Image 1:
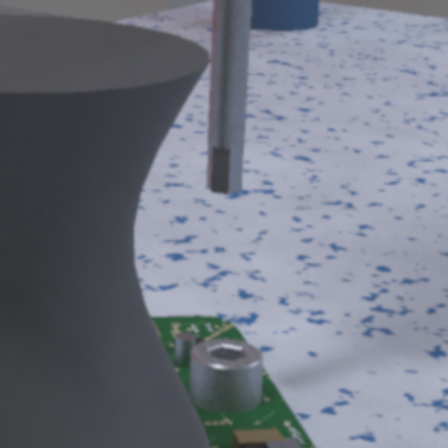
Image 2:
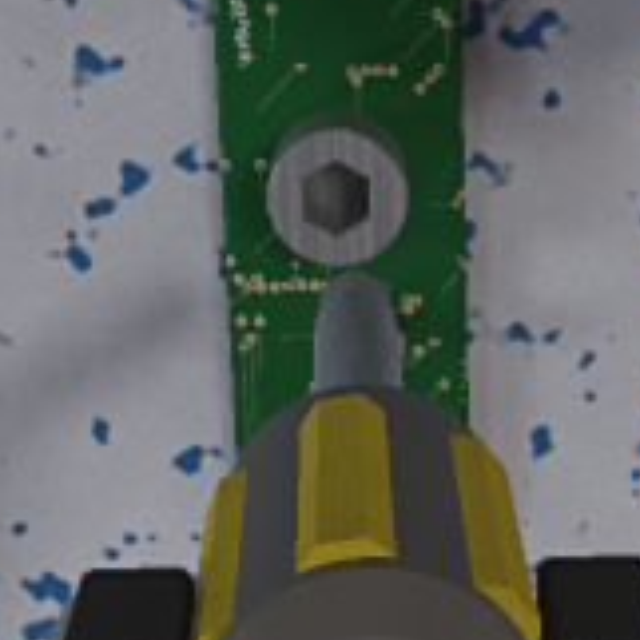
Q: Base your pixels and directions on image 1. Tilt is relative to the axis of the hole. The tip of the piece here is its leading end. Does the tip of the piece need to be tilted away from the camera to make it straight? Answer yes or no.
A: no
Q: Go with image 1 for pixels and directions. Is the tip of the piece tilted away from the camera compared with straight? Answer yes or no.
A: yes
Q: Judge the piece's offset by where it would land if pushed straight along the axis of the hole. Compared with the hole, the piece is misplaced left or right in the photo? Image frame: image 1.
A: Left
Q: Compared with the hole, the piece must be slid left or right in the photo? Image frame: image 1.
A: Right
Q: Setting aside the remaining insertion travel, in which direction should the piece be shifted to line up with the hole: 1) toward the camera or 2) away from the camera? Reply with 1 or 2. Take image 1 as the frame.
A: 1
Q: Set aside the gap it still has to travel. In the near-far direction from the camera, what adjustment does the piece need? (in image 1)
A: Move it nearer the camera.
